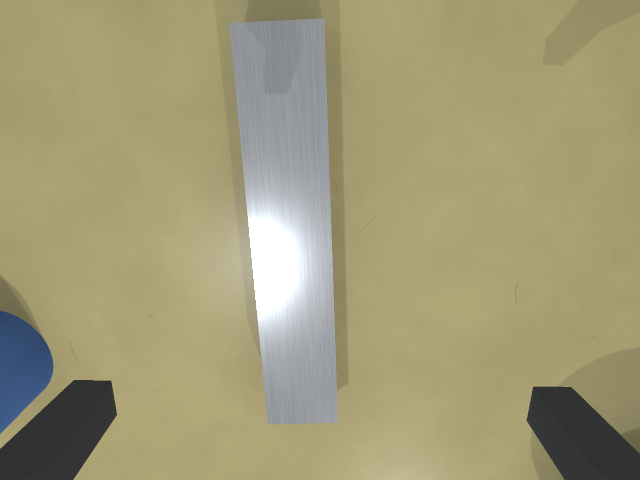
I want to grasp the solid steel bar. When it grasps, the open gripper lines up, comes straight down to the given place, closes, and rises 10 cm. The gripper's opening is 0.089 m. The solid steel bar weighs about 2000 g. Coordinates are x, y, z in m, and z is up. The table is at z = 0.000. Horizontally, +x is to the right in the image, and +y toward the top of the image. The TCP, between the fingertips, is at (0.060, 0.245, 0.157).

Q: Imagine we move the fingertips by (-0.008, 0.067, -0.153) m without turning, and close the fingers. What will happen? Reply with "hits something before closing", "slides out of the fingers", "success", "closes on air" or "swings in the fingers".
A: swings in the fingers
